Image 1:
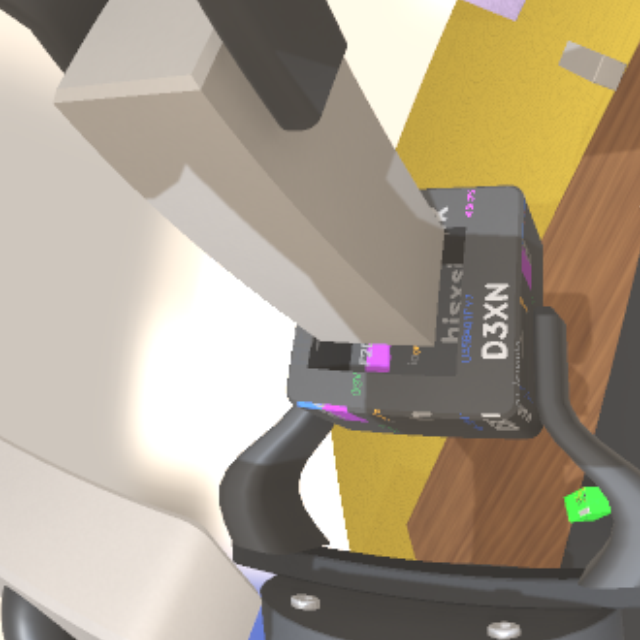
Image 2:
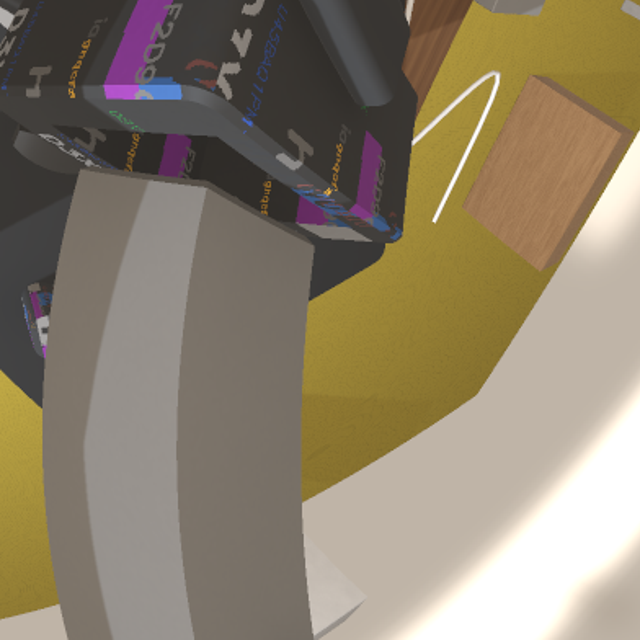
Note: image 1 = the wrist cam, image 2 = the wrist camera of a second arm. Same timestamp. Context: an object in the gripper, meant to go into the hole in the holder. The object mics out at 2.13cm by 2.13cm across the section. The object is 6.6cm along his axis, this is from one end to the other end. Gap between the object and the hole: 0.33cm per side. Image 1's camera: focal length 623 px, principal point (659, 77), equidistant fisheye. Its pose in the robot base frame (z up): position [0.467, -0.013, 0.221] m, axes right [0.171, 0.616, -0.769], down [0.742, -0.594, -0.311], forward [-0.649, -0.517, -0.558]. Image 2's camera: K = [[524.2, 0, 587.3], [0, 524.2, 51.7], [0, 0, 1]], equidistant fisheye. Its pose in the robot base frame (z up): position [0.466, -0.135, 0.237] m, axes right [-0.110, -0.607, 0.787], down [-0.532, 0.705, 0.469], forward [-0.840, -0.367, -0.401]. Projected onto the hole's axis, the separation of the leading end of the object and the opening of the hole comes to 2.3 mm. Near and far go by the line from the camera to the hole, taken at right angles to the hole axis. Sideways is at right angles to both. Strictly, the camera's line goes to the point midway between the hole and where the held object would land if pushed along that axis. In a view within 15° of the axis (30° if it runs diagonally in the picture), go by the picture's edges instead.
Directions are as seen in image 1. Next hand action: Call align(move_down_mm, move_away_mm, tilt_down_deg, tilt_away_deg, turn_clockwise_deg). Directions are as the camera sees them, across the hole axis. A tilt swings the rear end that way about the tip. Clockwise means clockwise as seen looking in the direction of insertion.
align(1.0, -0.3, 0, 0, 0)
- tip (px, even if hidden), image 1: (383, 287)
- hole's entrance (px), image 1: (386, 297)
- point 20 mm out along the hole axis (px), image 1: (337, 247)
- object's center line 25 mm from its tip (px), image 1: (319, 219)
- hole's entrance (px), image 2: (200, 183)
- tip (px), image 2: (198, 205)
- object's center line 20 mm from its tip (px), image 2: (174, 377)
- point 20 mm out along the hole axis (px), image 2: (173, 357)
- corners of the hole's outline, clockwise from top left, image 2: (50, 124), (217, 136), (352, 227), (191, 209)
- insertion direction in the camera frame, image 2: [-0.03, -0.84, 0.54]
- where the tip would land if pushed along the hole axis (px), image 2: (202, 186)
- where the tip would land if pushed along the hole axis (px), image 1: (388, 292)
